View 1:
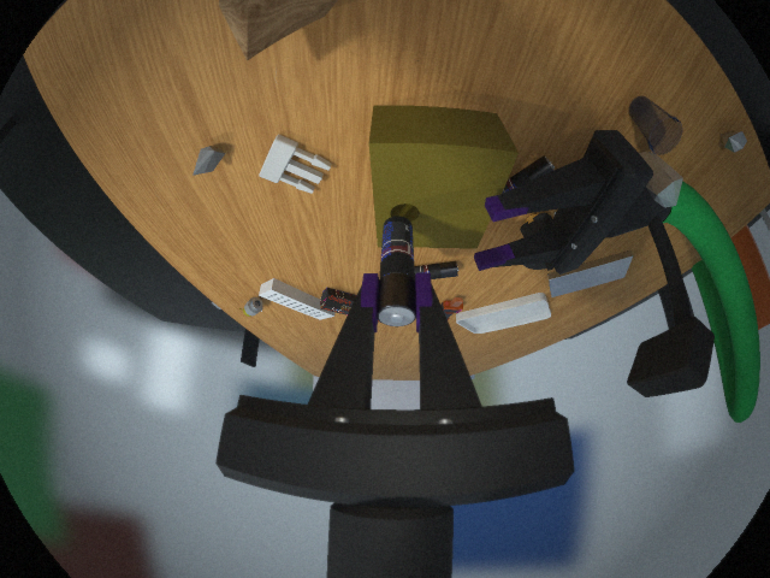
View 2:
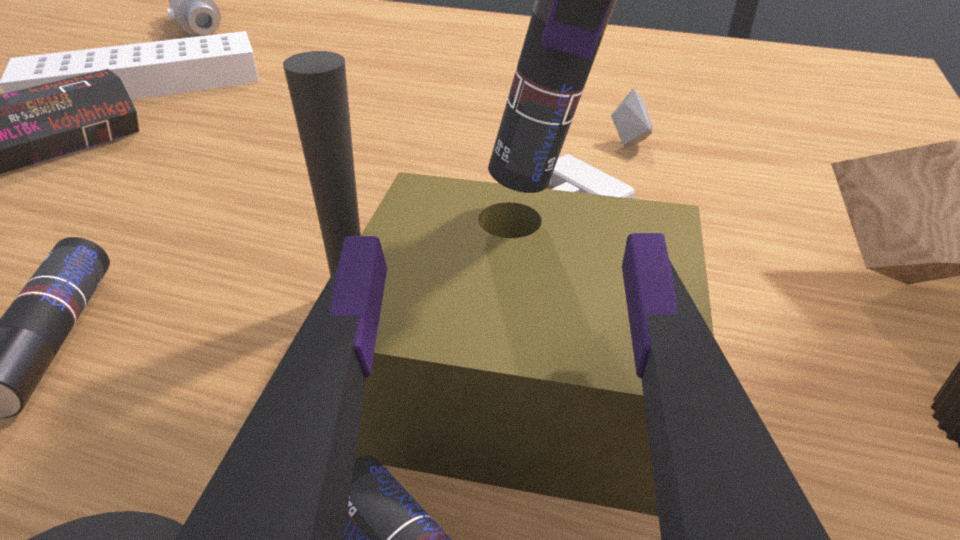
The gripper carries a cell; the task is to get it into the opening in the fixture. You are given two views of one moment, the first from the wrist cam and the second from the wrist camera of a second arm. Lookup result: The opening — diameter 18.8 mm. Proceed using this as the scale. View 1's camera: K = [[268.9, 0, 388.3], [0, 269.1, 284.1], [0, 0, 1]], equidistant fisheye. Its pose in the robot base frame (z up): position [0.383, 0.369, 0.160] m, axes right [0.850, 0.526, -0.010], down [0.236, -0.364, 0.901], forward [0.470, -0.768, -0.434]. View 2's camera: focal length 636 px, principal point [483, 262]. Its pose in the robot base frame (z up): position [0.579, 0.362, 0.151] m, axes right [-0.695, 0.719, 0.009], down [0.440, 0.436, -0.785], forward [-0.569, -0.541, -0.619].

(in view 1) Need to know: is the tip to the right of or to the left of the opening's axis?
left
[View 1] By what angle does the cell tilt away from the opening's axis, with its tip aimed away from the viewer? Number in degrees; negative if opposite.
13
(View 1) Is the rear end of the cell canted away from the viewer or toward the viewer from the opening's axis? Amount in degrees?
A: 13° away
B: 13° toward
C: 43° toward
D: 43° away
B
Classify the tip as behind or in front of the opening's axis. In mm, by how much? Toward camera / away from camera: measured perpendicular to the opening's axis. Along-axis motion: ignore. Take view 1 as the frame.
in front, 1.4 mm
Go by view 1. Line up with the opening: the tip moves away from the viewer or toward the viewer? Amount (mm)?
away, 1.4 mm
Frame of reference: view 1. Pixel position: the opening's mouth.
[404, 213]
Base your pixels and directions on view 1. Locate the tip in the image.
[397, 227]
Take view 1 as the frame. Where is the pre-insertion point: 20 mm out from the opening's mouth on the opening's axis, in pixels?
[405, 238]
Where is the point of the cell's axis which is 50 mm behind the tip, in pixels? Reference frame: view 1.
[396, 291]
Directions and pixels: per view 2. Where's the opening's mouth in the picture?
[509, 219]
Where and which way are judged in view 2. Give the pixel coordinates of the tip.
[518, 175]
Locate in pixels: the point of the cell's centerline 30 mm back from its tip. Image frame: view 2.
[549, 79]
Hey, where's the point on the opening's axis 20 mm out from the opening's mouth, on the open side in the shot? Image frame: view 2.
[512, 159]
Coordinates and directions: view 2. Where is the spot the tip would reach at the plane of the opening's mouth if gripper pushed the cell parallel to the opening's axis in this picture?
[516, 211]
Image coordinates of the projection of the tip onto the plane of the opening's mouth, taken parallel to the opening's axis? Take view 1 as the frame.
[397, 212]
